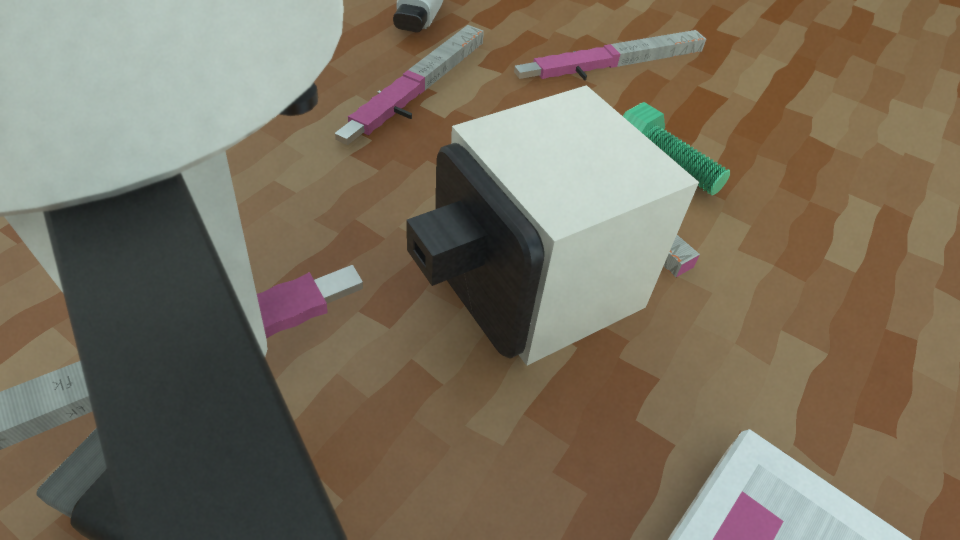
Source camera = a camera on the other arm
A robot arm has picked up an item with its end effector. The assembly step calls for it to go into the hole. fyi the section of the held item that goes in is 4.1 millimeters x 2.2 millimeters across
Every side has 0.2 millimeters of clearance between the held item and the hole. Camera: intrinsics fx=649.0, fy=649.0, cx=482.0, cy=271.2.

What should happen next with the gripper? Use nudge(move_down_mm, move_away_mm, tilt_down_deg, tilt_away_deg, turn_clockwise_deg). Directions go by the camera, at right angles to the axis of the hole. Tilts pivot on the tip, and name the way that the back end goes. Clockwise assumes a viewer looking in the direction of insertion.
nudge(-0.1, 0.0, -1, 1, -7)
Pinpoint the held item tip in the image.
(357, 276)
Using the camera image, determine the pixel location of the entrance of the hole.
(419, 253)
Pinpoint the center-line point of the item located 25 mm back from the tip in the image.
(216, 333)
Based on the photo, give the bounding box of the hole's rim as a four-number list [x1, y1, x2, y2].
[413, 239, 425, 266]
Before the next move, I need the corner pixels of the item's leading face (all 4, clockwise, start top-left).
(352, 264), (363, 281), (363, 288), (352, 271)
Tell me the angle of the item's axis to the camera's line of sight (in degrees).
76.8°
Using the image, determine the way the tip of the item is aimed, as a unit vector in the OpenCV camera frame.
[0.84, -0.37, 0.40]
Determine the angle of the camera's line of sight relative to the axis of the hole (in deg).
71.9°
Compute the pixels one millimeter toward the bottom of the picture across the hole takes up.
5.4
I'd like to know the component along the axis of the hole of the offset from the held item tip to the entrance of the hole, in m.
0.0122 m
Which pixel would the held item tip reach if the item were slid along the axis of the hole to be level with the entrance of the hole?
(419, 253)
